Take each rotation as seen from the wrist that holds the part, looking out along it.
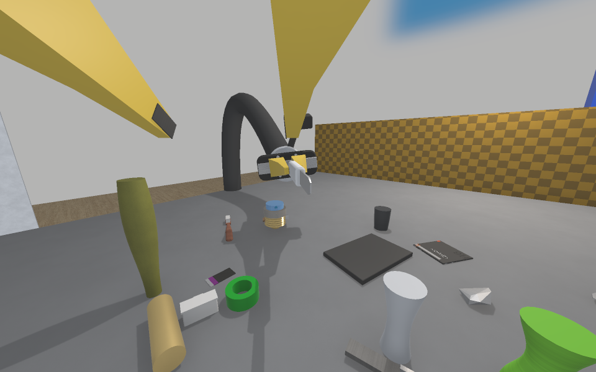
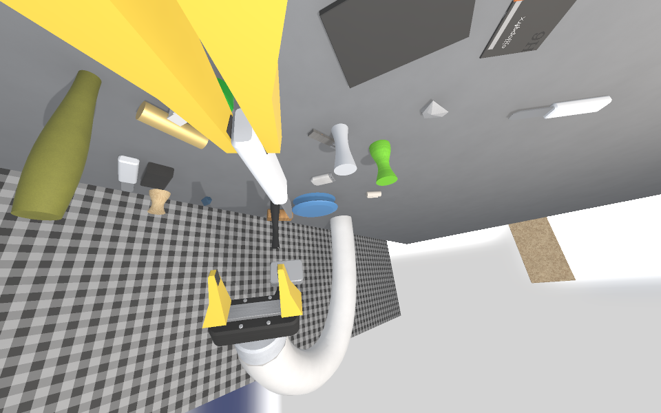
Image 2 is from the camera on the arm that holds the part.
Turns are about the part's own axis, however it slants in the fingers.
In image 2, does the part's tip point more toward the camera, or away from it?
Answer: away
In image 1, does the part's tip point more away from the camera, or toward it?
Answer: toward
